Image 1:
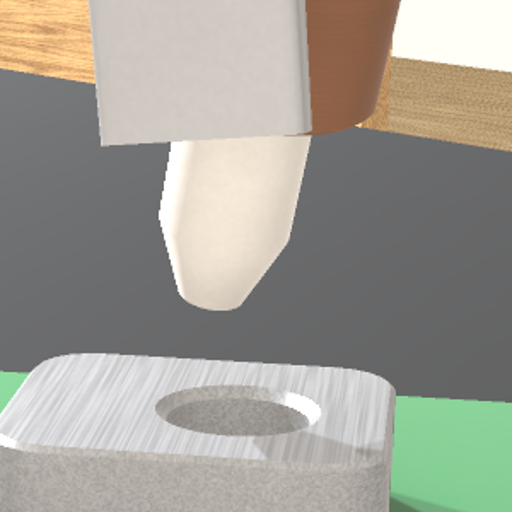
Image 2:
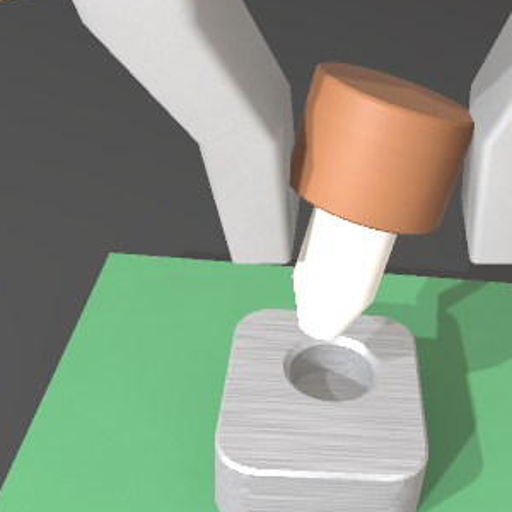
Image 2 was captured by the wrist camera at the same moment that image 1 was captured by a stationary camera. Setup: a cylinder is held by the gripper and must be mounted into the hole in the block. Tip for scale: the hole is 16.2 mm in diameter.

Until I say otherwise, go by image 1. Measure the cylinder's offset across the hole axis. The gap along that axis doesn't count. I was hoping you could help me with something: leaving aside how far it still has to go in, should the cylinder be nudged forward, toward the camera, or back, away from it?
forward

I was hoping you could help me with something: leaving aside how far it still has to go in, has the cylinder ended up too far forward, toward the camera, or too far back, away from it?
back

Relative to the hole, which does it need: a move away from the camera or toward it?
toward

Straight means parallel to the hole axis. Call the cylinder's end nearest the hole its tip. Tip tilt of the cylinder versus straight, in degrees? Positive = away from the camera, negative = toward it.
+13°

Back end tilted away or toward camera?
toward

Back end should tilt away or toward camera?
away

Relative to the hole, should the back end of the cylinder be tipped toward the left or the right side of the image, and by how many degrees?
Toward the left side, 9 degrees

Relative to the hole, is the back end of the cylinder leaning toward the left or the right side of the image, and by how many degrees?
Toward the right side, 9 degrees

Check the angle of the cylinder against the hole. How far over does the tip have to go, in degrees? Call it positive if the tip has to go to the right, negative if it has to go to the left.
+9°

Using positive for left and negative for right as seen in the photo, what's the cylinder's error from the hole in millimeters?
+3.5 mm

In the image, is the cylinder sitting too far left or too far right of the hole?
Left

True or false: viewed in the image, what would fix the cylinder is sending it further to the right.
True
